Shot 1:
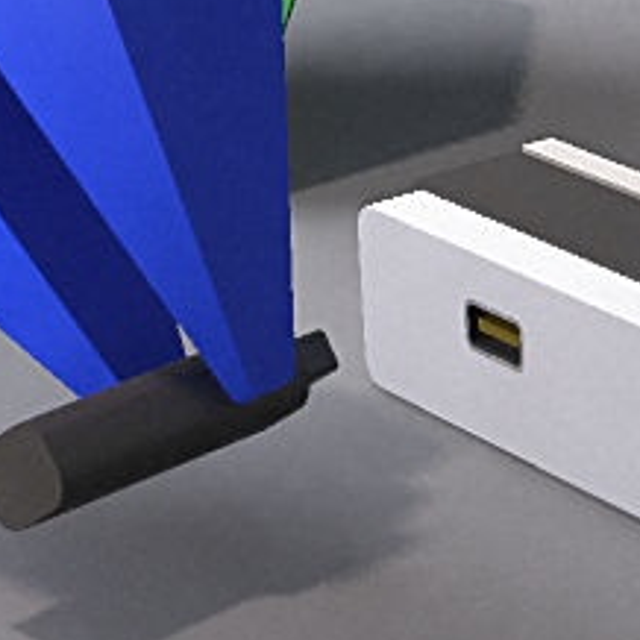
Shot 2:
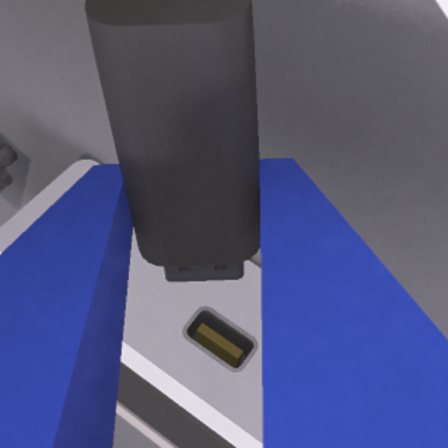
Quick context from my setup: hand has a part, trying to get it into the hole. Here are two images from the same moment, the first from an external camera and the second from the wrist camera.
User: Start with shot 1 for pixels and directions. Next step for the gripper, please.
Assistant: Swing the part's tail end 4° toward the top of the picture and 9° to the far side, pivoting on its tip. Turn it 34° clockwise, as seen from its tail end. Move the part 3.6 mm toward the bottom of the picture and 3.5 mm to the far side. Then push it straight in.
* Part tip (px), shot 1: [308, 361]
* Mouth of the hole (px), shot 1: [494, 335]
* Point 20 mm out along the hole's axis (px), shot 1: [361, 376]
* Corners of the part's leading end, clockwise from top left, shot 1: [275, 356], [323, 326], [342, 366], [294, 395]
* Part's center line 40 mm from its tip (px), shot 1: [47, 466]
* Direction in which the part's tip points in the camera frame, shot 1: [0.70, -0.40, 0.60]
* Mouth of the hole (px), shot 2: [220, 338]
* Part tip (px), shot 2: [205, 265]
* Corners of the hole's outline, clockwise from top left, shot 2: [203, 307], [256, 343], [237, 371], [183, 333]
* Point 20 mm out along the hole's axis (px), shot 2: [230, 277]
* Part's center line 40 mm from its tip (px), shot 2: [174, 28]
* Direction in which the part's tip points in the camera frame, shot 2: [0.01, 0.76, 0.65]
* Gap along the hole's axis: 28.4 mm
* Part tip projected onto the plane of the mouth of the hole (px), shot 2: [195, 355]
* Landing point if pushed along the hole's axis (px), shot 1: [500, 302]

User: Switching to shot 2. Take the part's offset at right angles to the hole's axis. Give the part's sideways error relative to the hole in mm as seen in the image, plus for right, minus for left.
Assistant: -3.7 mm

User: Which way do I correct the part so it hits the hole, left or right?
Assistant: right
